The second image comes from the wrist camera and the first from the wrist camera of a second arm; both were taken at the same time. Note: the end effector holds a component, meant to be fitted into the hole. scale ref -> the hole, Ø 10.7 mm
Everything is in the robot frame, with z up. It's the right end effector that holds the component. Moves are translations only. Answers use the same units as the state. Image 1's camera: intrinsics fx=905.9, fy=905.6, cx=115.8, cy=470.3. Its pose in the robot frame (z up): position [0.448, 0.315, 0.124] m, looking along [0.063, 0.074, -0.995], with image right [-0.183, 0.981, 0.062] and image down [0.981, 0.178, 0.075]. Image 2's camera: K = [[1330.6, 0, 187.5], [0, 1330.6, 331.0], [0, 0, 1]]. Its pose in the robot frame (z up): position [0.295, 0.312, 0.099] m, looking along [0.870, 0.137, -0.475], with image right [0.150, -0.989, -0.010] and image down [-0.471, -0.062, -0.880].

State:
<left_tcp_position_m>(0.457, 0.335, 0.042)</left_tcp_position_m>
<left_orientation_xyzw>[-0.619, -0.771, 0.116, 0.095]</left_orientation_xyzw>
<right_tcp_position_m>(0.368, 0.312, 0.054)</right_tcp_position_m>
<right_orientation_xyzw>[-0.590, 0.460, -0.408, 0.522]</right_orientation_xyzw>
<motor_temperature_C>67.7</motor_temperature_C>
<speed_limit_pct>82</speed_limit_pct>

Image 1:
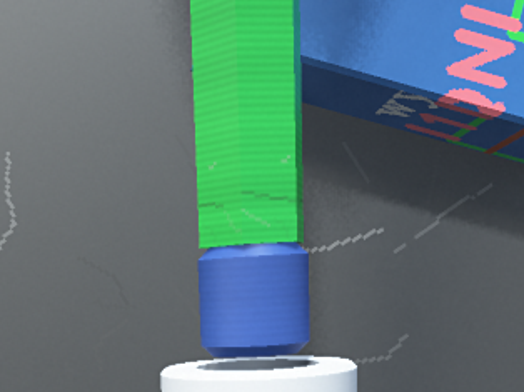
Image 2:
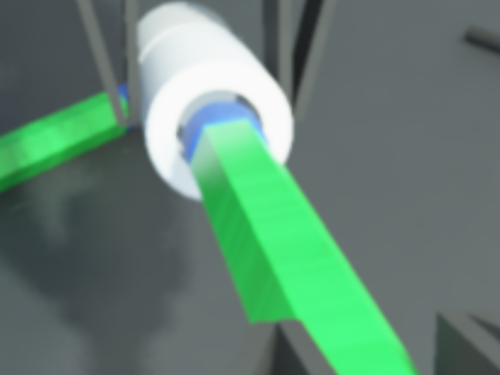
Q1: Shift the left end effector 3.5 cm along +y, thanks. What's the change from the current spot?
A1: (0.000, 0.035, 0.000)
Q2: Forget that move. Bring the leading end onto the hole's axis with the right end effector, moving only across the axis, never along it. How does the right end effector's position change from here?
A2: (0.000, 0.000, 0.001)
